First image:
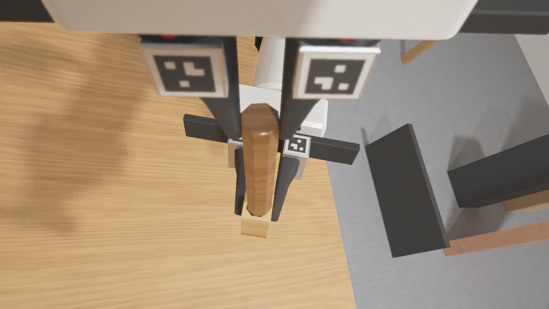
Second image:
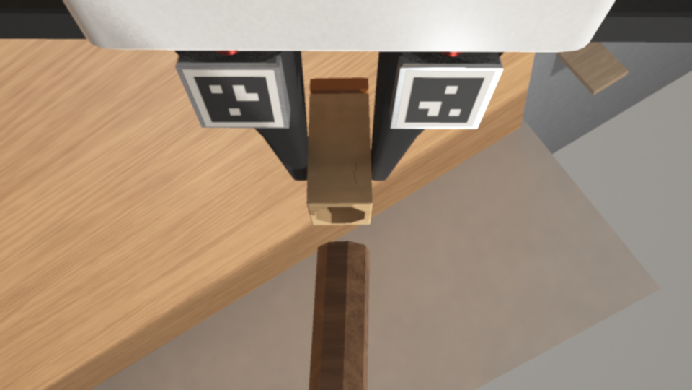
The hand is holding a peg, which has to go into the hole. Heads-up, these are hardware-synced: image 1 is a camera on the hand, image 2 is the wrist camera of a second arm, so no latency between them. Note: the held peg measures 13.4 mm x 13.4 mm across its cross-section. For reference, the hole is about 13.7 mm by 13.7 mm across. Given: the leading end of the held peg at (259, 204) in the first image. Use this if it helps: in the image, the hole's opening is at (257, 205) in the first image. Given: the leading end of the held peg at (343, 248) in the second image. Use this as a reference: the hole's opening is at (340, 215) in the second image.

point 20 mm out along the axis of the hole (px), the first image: (259, 193)
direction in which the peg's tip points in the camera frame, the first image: [-0.04, 0.48, 0.88]
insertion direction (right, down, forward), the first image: [-0.08, 0.46, 0.88]
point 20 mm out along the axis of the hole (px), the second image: (340, 288)
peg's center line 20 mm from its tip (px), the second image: (340, 323)
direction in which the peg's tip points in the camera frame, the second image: [0.04, -0.92, 0.39]
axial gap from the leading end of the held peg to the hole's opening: 9 mm
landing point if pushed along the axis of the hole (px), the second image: (343, 218)
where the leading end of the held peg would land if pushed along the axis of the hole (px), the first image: (258, 209)
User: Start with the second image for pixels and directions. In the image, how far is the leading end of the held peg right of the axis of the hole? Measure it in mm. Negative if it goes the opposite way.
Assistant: 1
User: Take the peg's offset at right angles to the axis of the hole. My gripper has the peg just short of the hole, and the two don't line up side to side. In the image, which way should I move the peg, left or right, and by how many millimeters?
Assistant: Left, 1 mm
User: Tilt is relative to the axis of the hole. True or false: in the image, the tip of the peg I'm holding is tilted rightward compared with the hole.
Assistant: True
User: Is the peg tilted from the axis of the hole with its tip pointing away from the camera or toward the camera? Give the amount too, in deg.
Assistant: away, 1°
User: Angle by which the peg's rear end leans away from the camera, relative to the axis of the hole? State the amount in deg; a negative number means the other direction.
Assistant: -1
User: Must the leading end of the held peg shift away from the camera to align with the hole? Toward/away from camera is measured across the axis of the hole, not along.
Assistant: no
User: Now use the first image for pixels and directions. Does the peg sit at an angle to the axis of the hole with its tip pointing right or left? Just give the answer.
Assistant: right
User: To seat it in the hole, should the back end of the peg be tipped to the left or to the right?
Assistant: right
